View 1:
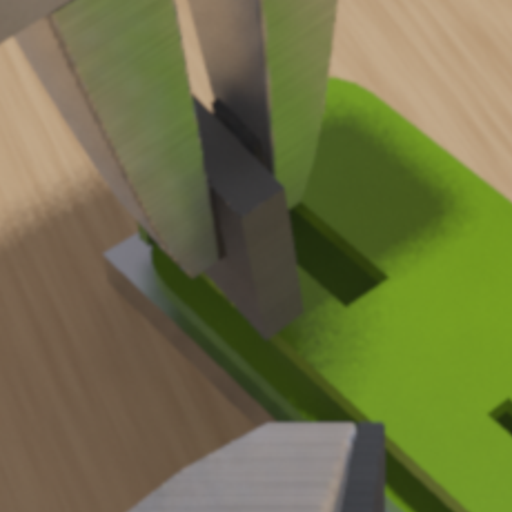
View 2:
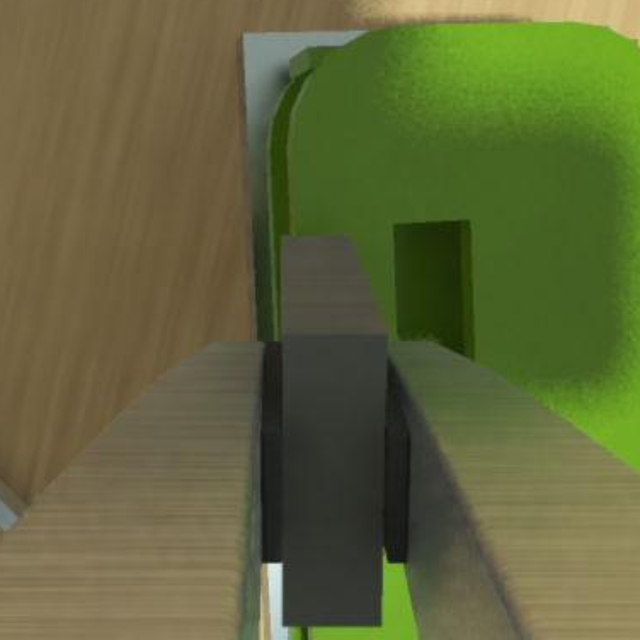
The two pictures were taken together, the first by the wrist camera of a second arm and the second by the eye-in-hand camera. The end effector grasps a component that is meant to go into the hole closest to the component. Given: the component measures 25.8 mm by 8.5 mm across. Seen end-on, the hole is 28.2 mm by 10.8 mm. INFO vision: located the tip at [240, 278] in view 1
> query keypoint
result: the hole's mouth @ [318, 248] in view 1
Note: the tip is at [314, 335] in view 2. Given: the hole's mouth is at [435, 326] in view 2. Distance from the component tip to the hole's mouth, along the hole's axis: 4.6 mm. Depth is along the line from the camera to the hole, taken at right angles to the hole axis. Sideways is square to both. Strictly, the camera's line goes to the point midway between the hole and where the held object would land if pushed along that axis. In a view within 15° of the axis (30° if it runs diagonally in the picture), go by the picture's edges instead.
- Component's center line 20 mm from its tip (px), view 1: [228, 221]
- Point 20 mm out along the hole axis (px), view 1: [317, 175]
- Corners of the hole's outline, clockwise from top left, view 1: [247, 220], [291, 193], [390, 277], [346, 307]
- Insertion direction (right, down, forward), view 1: [-0.05, 0.66, 0.75]
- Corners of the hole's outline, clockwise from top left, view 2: [392, 223], [470, 219], [477, 425], [400, 432]
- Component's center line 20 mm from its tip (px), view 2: [321, 390]
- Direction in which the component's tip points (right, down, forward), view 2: [0.00, -0.18, 0.98]
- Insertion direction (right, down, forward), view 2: [-0.17, -0.06, 0.98]
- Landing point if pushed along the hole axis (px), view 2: [307, 329]
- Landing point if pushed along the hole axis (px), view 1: [241, 294]

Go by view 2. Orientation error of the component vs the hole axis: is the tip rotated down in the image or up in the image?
Up

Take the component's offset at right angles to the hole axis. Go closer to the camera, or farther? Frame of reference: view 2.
Farther.

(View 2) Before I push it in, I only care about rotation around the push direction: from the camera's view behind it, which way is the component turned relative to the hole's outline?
Clockwise

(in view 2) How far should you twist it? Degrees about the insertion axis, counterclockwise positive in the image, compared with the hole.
+2

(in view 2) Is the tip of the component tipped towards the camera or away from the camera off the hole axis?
Away

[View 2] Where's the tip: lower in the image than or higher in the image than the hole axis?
Lower

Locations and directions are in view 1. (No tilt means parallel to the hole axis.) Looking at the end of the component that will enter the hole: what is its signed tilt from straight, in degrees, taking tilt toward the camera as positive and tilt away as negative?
-11°

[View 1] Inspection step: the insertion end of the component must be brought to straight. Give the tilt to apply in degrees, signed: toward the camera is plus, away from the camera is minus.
11°
